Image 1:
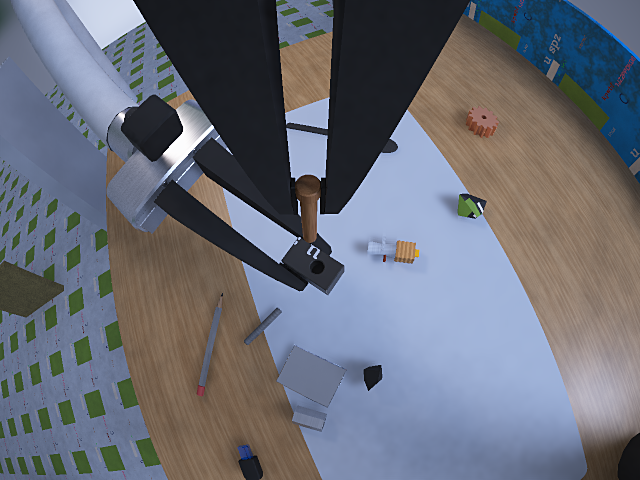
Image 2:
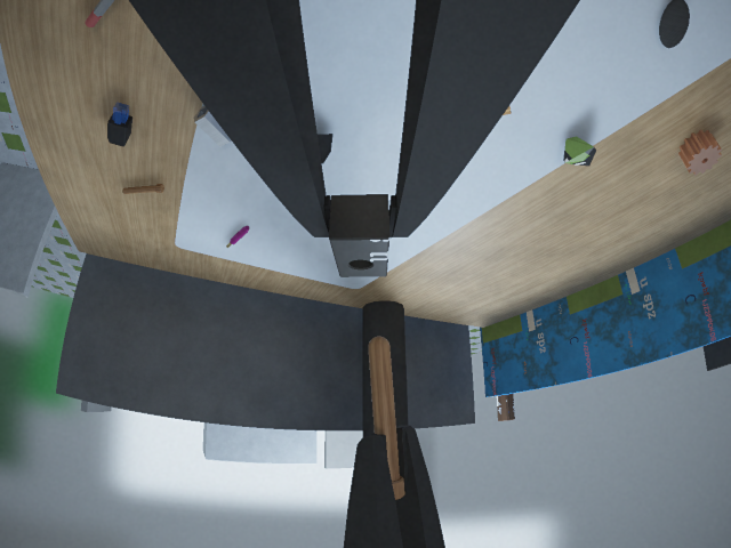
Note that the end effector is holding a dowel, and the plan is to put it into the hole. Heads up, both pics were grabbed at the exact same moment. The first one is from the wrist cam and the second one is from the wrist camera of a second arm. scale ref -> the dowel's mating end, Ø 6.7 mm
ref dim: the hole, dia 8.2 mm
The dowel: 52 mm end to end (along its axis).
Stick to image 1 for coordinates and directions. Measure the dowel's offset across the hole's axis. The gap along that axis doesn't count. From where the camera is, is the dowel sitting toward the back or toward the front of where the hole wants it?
back
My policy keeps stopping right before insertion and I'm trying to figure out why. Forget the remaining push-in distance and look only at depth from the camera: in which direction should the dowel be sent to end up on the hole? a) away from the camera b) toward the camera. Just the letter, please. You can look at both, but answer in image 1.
b
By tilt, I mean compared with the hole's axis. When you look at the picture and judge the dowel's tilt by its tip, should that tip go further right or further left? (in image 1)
The tip should go further right.
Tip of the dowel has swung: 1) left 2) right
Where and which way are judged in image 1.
1
